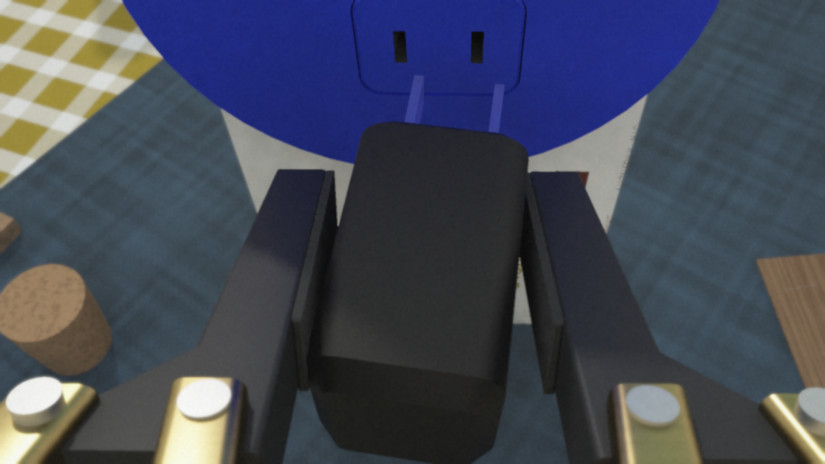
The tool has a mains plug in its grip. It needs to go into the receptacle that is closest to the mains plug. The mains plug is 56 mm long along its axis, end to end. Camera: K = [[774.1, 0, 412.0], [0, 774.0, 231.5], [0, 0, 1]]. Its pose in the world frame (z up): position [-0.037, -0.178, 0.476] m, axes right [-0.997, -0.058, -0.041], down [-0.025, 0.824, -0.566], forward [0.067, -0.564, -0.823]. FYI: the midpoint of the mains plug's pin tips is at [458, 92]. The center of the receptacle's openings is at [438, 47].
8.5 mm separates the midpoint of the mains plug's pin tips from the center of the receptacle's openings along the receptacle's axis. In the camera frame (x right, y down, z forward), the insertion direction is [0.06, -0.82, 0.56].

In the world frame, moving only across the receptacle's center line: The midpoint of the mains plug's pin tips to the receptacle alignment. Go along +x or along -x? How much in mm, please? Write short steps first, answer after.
Move right ≈ -3.6 mm, along [-1.00, 0.00, -0.03]
Move farther from the camera ≈ -1.6 mm, along [0.03, 0.00, -1.00]
x: -3.6 × -1.0 + -1.6 × 0.03 = 3.6 mm
=> 3.6 mm +x
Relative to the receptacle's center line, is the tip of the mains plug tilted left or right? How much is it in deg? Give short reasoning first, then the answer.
Tip at [458, 92]
50 mm back along its center line: [409, 383]
If it were straight, that would be at [449, 384]
The difference has a component of 40.5 px left
At about 8.05 px/mm, that's 40.5 / 8.05 = 5.0 mm
Its tail end leans asin(5.0 / 50) = 6° that way, so its tip points right
=> 6° right
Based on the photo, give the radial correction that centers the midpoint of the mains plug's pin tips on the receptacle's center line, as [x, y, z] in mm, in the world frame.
[3.5, 0.0, 1.7]
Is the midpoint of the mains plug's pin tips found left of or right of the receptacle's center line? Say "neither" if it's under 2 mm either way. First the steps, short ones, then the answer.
Tip at [458, 92], receptacle at [438, 47]
Gap along the axis ≈ 8.5 mm
Pushed straight in, it lands at [459, 55]
Its miss has a component of 21.7 px right
Scale that way ≈ 6.05 px/mm
Offset = 21.7 / 6.05 = 3.6 mm
=> Right
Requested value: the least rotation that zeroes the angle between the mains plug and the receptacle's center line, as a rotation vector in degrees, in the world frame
[1, 0, 6]
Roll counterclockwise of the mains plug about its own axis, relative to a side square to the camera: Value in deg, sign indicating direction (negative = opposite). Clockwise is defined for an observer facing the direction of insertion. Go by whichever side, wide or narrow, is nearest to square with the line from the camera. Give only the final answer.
4
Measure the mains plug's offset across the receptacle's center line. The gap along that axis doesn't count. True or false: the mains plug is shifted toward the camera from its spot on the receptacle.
False
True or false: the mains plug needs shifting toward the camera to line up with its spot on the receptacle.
True
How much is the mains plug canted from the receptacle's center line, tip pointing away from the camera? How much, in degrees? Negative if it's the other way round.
-1
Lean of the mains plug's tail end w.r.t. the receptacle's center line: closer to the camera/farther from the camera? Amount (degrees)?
1° farther
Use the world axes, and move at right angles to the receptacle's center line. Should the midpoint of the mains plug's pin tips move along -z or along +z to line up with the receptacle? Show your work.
Move right ≈ -3.6 mm, along [-1.00, 0.00, -0.03]
Move farther from the camera ≈ -1.6 mm, along [0.03, 0.00, -1.00]
z: -3.6 × -0.03 + -1.6 × -1.0 = 1.7 mm
=> +z
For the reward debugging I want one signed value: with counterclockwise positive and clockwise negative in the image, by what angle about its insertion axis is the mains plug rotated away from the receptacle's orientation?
-2°
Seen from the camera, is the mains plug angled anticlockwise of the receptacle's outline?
No
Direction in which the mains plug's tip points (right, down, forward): [0.16, -0.82, 0.54]
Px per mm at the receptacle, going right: 6.1
